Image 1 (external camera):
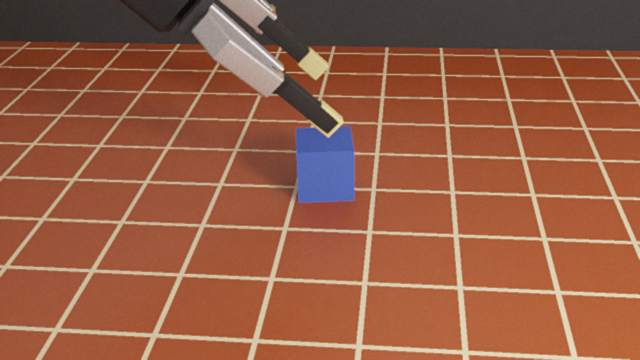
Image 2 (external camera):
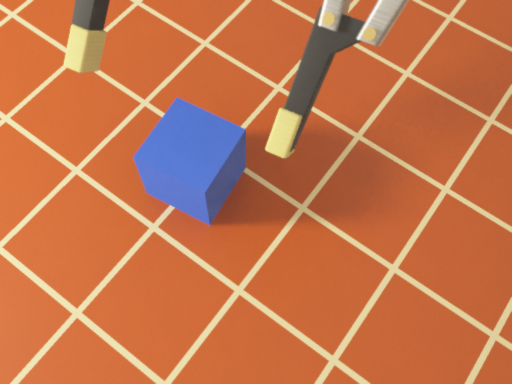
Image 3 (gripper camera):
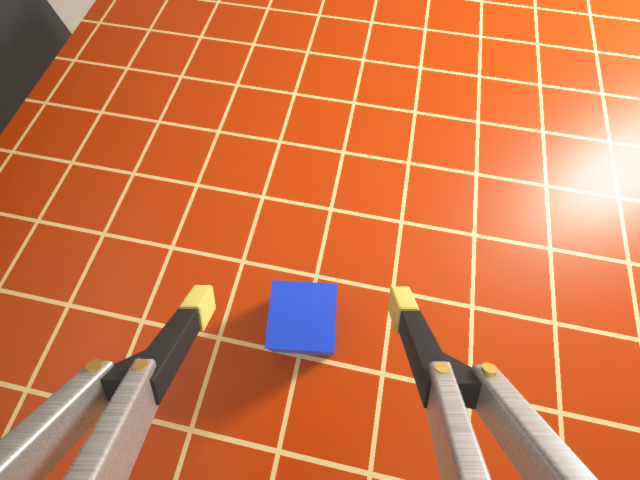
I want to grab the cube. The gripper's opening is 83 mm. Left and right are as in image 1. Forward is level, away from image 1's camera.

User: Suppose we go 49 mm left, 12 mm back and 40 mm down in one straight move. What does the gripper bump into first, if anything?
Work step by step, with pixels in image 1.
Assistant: Path of the gripper's tip: (327, 97) to (255, 161)
Height above the table: 68 mm to 29 mm
Nothing is in the way.
Answer: Nothing
